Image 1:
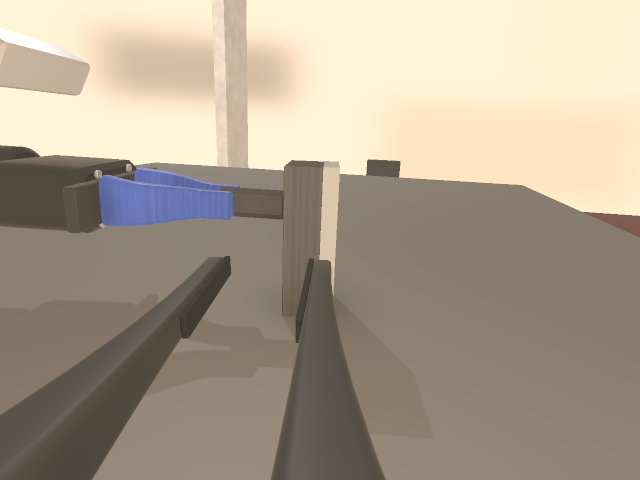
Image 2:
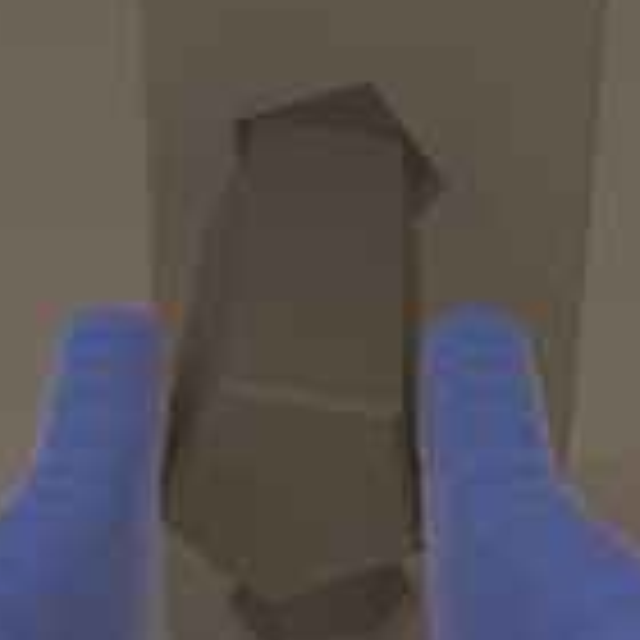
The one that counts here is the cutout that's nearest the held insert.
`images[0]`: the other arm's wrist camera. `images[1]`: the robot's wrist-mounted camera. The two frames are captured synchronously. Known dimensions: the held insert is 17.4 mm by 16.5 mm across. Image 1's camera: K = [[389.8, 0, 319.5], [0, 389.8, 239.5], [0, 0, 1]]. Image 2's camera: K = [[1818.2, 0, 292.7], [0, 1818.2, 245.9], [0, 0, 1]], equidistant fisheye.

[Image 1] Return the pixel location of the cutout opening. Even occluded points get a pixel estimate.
(287, 203)
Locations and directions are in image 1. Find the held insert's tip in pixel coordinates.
(284, 205)
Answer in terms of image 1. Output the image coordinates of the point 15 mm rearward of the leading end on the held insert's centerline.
(259, 203)
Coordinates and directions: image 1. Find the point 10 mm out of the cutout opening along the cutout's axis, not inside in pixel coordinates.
(270, 202)
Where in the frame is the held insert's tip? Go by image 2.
(318, 211)
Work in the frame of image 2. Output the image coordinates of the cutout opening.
(331, 183)
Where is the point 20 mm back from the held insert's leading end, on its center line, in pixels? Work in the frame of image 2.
(306, 338)
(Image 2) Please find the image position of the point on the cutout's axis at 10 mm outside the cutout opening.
(331, 242)
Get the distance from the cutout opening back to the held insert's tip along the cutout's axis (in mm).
2
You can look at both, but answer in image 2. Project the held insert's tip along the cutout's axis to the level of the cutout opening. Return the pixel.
(318, 201)
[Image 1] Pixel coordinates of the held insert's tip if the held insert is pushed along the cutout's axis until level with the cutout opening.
(287, 205)
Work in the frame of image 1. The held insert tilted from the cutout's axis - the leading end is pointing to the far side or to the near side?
Near side
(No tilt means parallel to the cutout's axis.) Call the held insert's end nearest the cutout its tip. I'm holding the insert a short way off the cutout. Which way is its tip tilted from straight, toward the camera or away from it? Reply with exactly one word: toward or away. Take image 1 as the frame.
toward
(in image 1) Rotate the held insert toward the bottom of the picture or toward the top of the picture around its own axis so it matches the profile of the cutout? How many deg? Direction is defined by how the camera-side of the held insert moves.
27° up
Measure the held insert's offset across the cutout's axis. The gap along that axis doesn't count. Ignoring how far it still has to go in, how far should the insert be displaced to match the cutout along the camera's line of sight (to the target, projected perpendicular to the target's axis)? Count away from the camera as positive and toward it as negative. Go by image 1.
-1 mm
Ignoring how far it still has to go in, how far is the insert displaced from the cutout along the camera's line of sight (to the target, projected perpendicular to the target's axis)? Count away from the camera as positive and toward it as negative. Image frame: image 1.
+1 mm
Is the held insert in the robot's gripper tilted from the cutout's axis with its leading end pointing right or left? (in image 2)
Right
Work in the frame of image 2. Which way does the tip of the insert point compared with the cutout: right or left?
Right
